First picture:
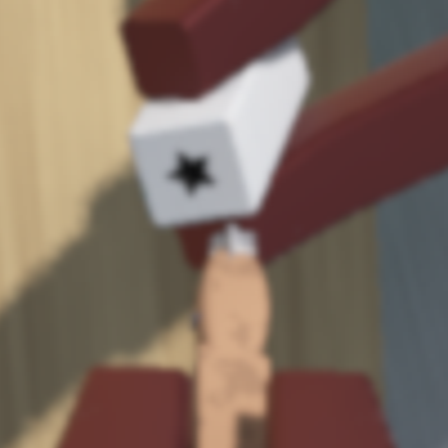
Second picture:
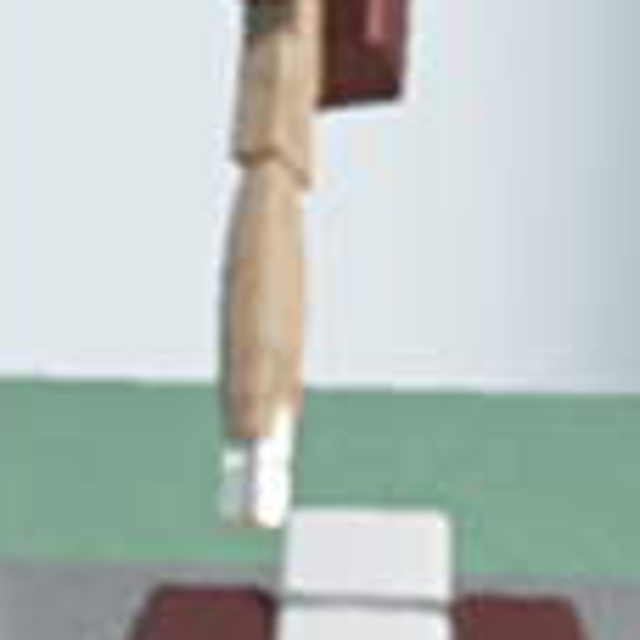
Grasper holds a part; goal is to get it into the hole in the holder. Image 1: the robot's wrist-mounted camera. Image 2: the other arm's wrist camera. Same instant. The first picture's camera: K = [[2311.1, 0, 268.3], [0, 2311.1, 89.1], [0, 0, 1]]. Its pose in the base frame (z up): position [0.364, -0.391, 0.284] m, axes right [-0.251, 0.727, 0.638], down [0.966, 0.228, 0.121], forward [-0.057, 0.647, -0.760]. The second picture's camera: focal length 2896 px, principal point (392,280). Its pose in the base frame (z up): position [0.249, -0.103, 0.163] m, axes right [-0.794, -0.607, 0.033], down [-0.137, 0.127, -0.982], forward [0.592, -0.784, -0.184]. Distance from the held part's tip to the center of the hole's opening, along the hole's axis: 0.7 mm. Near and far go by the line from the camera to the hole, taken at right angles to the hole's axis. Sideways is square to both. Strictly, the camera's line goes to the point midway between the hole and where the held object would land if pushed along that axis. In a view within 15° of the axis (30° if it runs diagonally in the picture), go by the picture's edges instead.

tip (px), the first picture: (233,240)
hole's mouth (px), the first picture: (191,172)
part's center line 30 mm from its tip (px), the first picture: (229,386)
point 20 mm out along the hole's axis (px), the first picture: (146,267)
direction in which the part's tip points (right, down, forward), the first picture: [0.00, -0.35, 0.94]
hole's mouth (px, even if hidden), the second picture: (363,557)
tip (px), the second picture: (250,523)
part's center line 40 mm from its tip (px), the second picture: (279,23)
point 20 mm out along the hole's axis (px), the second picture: (371,324)
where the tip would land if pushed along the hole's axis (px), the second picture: (249,531)
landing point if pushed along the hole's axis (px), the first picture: (234,237)
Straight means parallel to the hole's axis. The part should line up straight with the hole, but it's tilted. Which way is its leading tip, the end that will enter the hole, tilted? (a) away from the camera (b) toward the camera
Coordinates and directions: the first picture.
a
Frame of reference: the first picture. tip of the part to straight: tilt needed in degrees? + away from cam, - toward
-6°
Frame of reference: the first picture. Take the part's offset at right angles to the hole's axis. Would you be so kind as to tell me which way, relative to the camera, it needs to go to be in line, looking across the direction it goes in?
Toward the camera
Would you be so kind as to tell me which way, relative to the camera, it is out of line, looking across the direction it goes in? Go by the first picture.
Away from the camera
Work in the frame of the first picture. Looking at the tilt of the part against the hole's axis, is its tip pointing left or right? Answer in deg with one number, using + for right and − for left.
-8
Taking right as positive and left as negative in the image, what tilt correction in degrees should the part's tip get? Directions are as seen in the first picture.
8°
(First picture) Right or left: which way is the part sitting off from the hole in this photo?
right
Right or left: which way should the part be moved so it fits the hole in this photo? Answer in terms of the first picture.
left
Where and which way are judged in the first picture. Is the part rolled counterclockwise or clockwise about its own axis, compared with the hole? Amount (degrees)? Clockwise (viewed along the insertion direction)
clockwise, 27 degrees
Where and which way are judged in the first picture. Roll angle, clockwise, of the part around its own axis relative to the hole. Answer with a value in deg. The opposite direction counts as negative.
+27
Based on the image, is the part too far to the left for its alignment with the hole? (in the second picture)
Yes
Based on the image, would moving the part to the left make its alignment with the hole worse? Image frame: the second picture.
Yes
